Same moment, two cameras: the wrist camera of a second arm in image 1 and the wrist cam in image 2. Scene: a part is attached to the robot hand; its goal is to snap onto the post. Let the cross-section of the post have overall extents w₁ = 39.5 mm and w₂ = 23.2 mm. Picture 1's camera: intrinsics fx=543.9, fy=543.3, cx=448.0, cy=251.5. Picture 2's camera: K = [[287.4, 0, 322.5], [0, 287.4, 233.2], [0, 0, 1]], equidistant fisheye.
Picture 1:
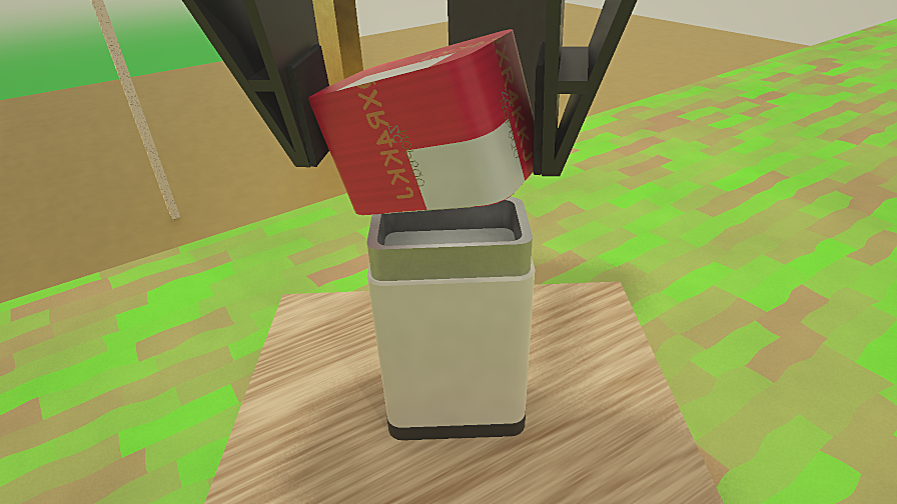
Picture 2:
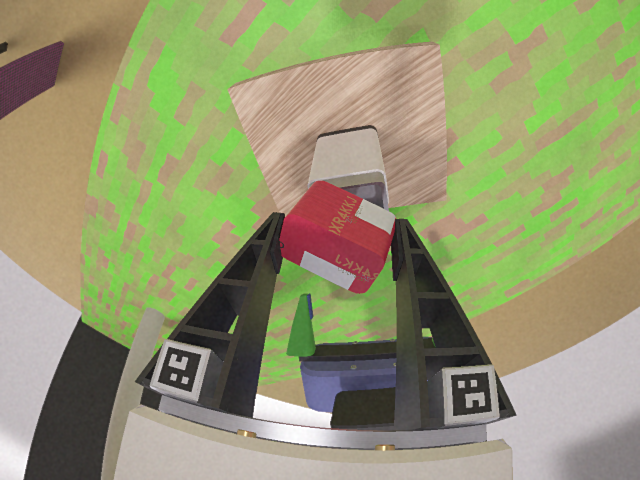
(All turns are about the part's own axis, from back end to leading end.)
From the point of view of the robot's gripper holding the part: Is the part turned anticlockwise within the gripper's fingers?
No
